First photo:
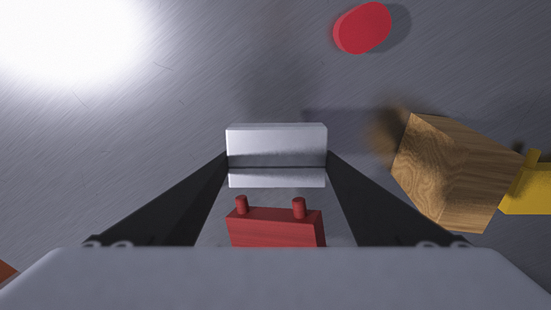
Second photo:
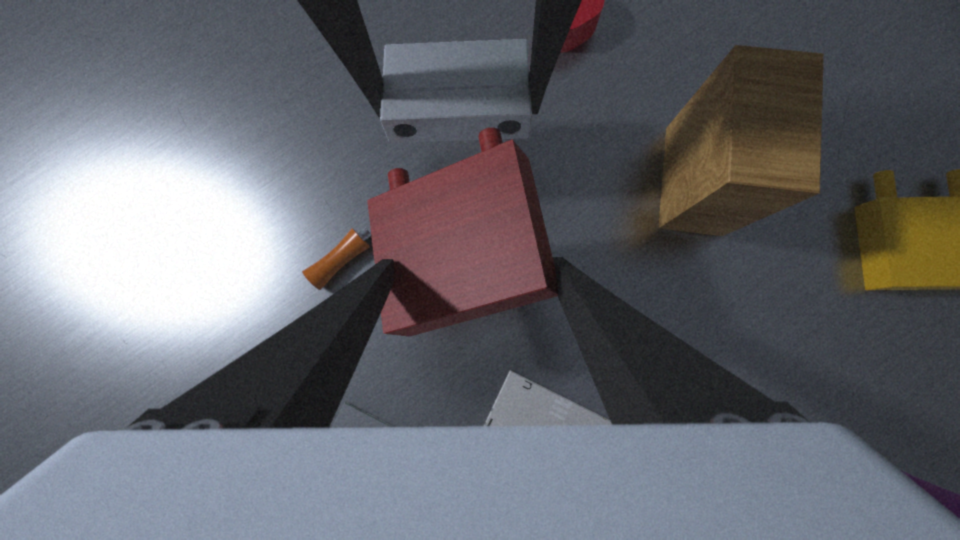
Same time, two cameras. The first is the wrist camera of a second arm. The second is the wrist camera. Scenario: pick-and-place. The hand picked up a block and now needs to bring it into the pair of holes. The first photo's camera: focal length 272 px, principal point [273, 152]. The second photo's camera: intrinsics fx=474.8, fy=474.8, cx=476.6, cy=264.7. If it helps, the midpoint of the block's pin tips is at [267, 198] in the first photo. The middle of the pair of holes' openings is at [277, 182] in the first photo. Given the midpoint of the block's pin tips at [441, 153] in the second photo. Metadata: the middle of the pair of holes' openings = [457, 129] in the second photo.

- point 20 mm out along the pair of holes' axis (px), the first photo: [277, 211]
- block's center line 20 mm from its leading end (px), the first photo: [273, 225]
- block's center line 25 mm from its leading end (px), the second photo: [451, 211]
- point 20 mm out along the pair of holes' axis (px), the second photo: [457, 174]
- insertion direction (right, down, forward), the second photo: [-0.01, -0.95, 0.30]
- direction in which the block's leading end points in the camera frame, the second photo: [-0.18, -0.94, 0.29]
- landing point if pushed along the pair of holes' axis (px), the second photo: [441, 129]
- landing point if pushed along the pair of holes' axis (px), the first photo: [267, 182]
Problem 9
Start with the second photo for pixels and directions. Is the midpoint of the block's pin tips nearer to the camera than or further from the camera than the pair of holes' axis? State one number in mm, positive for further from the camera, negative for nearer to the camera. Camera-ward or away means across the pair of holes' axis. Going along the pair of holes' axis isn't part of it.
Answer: 0.5
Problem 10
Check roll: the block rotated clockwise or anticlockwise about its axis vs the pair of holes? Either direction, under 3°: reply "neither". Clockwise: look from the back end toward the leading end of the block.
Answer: anticlockwise
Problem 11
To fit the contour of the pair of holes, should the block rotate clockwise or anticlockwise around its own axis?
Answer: clockwise
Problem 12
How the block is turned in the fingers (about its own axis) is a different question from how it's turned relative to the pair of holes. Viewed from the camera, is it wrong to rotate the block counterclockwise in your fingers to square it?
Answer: Yes
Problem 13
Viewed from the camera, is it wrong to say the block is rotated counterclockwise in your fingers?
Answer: No
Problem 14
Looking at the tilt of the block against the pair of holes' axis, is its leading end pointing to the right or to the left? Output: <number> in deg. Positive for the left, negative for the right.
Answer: 10
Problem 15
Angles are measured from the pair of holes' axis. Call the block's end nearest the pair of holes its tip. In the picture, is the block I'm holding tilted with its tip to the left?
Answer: Yes
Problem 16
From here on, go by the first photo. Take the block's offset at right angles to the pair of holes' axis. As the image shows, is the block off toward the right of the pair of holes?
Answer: No
